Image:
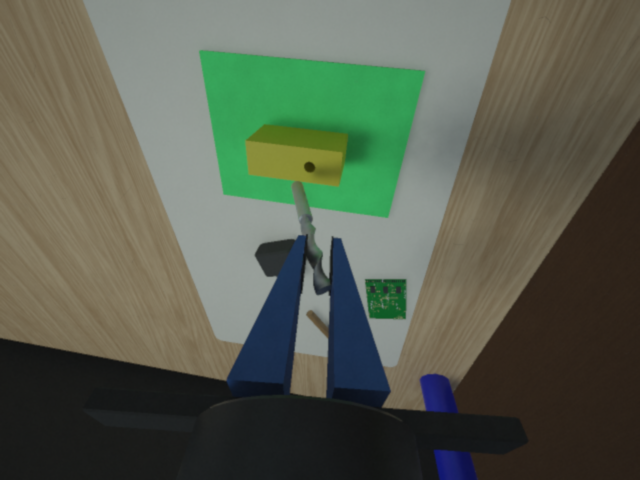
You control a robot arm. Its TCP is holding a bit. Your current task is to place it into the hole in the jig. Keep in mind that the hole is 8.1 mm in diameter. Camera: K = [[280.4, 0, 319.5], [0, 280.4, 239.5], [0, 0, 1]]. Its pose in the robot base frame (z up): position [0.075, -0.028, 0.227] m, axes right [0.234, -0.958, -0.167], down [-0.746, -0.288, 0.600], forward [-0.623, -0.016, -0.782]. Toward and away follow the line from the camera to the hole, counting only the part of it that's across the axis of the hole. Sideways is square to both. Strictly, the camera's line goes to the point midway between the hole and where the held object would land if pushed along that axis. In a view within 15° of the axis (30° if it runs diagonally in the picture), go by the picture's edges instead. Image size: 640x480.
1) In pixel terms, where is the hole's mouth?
(309, 167)

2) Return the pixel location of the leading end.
(297, 185)

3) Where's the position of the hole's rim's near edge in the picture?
(312, 162)

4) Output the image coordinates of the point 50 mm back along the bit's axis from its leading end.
(308, 229)

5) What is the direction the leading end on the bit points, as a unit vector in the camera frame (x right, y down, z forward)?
[-0.18, -0.61, 0.77]

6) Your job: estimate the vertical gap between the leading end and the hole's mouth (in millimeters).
19.1 mm

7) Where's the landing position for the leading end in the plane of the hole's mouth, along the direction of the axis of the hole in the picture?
(303, 173)

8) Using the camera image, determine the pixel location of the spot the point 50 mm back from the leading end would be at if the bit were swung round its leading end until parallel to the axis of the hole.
(274, 229)

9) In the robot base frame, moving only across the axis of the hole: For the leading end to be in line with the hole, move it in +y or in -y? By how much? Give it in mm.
-y, 3.3 mm

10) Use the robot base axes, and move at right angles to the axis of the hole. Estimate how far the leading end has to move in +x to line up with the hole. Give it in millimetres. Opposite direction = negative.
6.2

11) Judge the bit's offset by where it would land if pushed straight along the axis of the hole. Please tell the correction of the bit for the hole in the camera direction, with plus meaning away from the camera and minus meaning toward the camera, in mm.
-6.7 mm

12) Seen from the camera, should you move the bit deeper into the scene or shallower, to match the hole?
Shallower

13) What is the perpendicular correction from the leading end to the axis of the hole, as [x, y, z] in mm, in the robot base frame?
[6.2, -3.3, 0.0]

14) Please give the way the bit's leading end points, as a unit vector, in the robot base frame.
[-0.07, 0.34, -0.94]

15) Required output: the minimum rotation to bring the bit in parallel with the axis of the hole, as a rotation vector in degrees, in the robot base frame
[-20, -4, 0]
